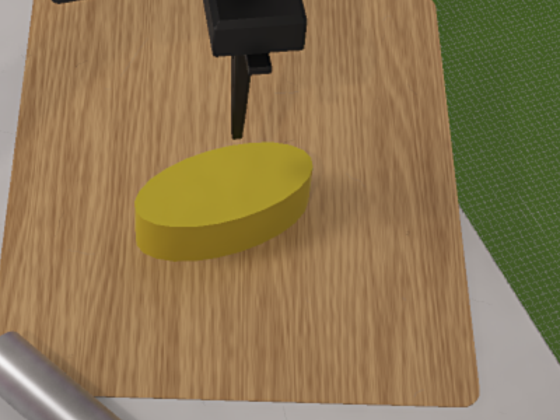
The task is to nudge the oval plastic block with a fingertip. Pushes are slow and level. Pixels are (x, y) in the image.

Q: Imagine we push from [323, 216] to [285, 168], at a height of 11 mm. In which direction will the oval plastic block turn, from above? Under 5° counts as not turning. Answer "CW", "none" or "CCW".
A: CCW

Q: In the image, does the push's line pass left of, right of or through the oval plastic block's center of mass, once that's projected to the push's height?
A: Right of it

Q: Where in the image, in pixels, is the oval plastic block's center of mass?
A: [223, 201]
